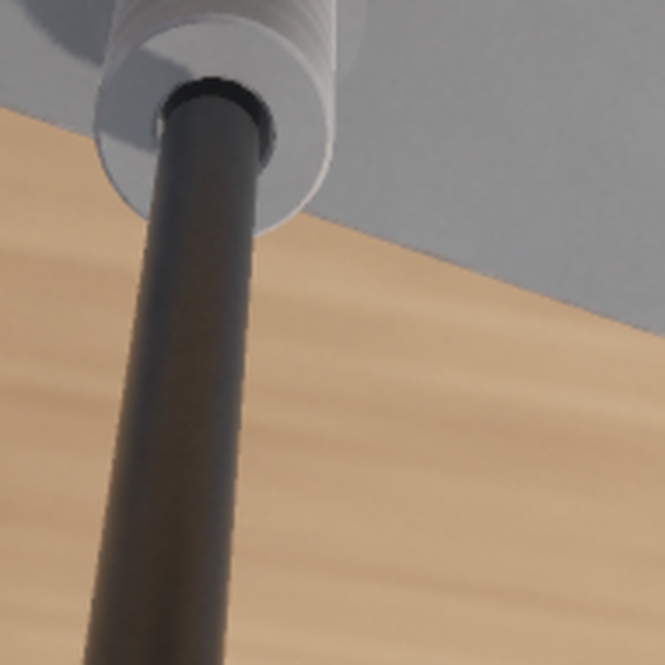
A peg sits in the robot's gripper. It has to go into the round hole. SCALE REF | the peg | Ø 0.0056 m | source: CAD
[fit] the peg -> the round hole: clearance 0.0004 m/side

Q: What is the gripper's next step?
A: It's lined up and straight, so slide it straight in.
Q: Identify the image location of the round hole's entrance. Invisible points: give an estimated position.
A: (213,134)
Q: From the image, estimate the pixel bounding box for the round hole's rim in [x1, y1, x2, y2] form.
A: [156, 79, 270, 187]
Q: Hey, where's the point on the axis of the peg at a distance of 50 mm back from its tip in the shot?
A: (156,638)
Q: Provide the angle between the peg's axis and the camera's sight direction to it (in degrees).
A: 23°
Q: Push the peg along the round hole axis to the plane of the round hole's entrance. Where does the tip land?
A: (211,131)
